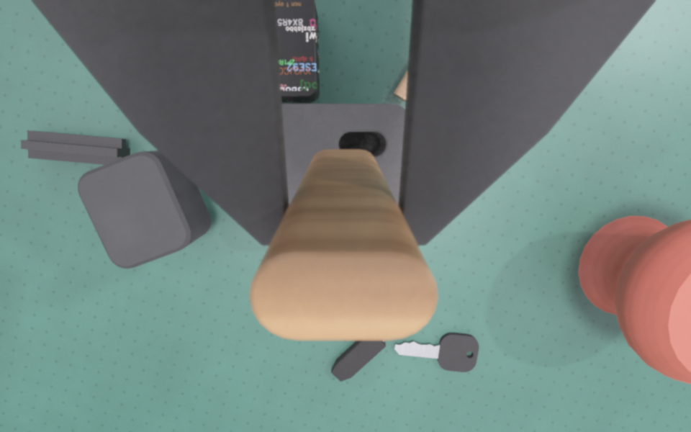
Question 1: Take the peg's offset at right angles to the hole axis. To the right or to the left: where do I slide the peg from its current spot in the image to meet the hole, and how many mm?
To the right, 7.9 mm

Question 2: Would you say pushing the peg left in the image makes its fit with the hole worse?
Yes

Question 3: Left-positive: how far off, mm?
7.9 mm

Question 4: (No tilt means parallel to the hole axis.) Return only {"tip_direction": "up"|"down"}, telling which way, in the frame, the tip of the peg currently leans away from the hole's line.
{"tip_direction": "up"}

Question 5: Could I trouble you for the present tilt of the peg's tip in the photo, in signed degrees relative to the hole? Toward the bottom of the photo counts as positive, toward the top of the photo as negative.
-5°

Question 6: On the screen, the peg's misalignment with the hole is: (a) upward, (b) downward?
(b) downward
